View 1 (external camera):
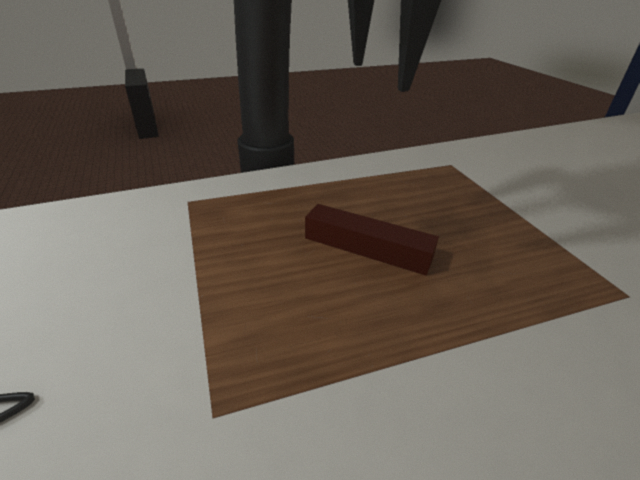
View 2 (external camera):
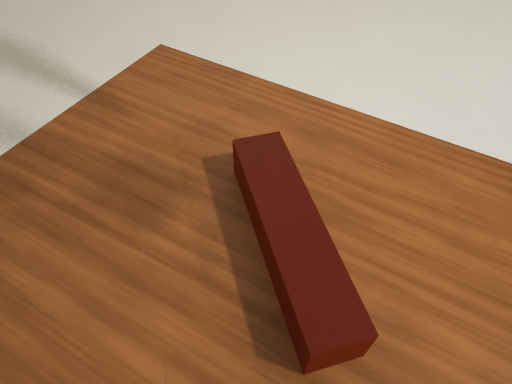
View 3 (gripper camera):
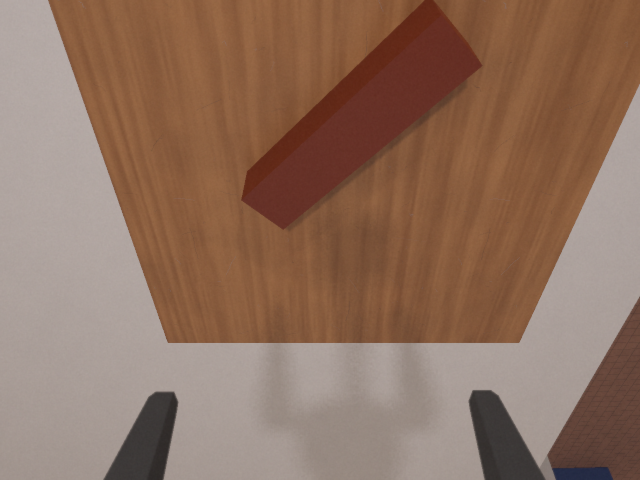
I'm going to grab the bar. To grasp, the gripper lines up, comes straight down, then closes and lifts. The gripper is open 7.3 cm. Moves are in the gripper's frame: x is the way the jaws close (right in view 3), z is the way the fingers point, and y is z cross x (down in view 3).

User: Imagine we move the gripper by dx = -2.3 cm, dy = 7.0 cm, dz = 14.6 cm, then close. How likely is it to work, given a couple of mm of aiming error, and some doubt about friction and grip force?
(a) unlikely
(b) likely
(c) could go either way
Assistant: a

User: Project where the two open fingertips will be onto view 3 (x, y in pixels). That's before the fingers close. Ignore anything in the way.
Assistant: (218, 229) and (345, 228)

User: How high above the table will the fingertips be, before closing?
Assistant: 3.6 cm

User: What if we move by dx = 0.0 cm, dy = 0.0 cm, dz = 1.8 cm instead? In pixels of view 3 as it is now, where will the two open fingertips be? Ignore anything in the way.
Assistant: (190, 337) and (455, 335)

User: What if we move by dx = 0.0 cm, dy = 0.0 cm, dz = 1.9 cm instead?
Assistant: (191, 333) and (454, 332)
